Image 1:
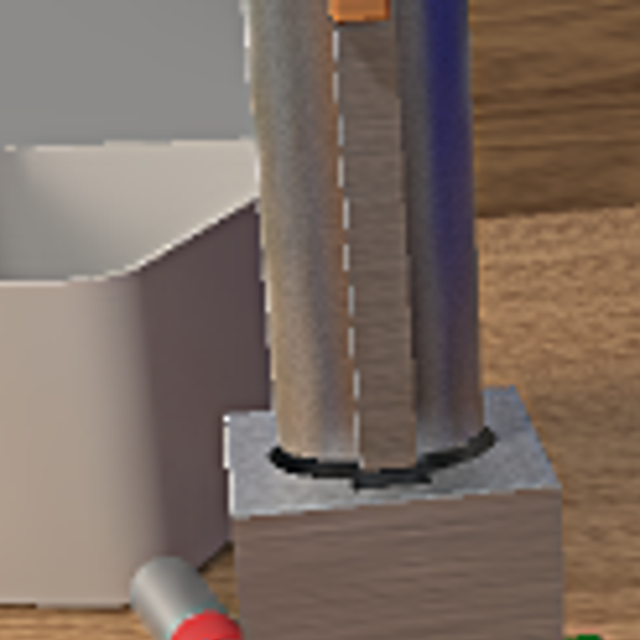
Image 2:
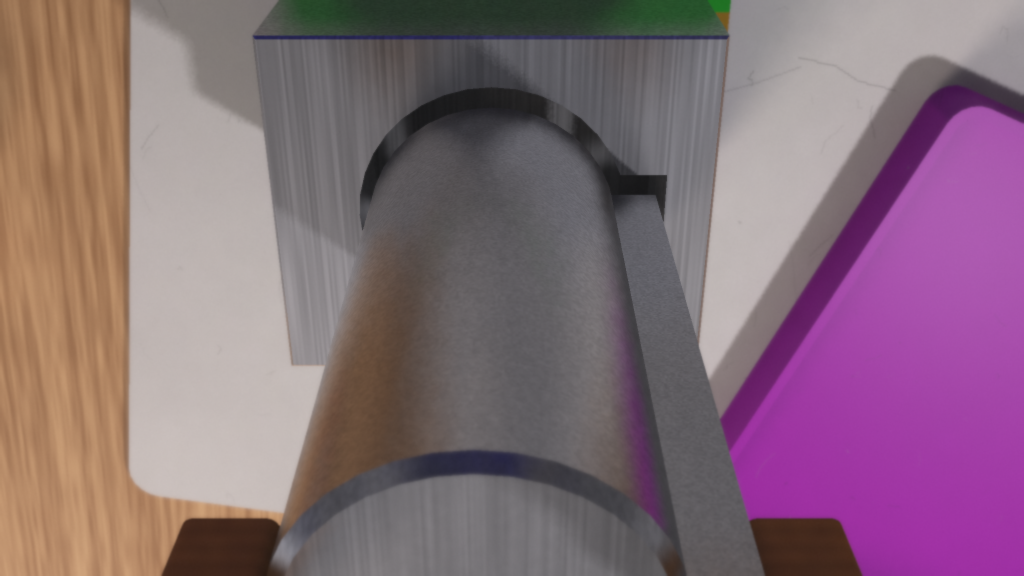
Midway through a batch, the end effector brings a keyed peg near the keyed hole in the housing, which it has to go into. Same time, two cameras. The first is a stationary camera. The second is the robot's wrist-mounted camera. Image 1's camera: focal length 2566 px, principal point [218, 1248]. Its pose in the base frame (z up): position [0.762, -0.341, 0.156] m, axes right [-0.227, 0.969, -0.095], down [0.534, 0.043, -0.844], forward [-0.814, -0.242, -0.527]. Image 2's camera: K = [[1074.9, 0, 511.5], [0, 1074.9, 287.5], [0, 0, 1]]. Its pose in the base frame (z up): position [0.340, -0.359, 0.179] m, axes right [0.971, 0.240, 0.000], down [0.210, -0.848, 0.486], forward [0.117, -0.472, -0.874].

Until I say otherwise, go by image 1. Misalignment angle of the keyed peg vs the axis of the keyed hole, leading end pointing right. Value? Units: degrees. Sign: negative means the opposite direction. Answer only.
0
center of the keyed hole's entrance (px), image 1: [382, 446]
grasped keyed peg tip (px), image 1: [380, 439]
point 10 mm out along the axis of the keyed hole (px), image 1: [378, 382]
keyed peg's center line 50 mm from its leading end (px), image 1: [361, 101]
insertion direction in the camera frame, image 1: [0.09, 0.84, 0.53]
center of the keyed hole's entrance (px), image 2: [492, 215]
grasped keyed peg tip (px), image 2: [492, 220]
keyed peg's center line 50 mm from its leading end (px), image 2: [484, 443]
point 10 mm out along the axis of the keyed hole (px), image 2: [491, 248]
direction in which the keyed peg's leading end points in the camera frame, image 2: [0.00, -0.48, 0.88]
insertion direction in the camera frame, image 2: [0.00, -0.49, 0.87]
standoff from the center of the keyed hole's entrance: 1.2 mm
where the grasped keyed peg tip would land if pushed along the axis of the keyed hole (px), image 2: [492, 216]
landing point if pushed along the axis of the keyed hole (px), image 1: [380, 446]
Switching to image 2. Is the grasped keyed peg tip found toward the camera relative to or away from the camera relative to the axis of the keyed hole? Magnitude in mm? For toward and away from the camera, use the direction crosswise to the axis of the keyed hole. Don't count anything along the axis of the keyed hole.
away, 0.2 mm
